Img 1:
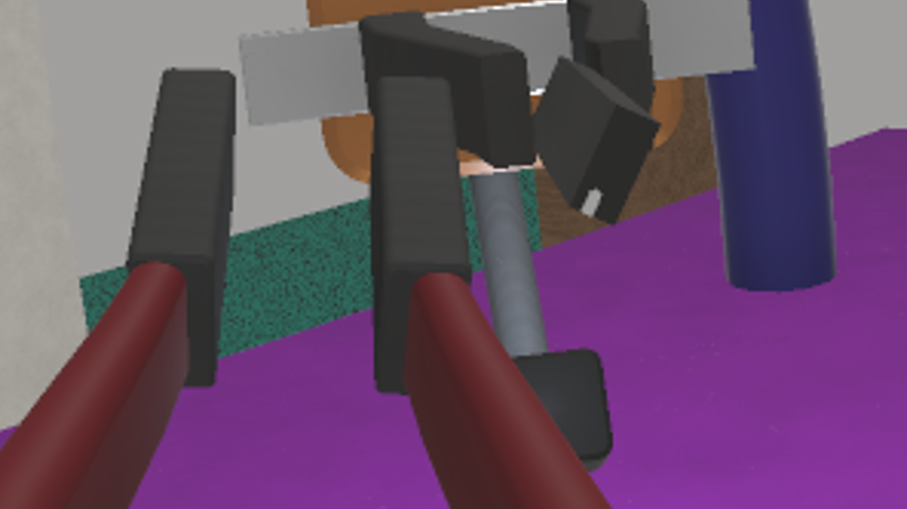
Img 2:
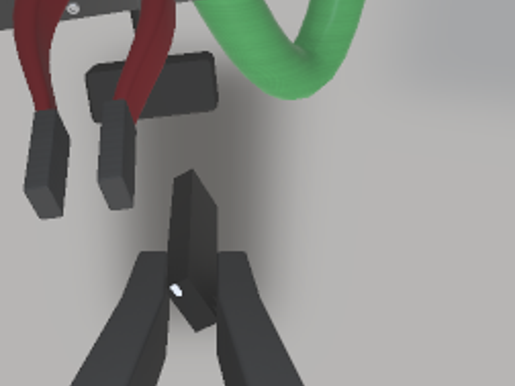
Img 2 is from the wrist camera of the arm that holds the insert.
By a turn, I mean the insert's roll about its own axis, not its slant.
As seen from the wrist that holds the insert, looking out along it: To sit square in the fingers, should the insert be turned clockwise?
yes
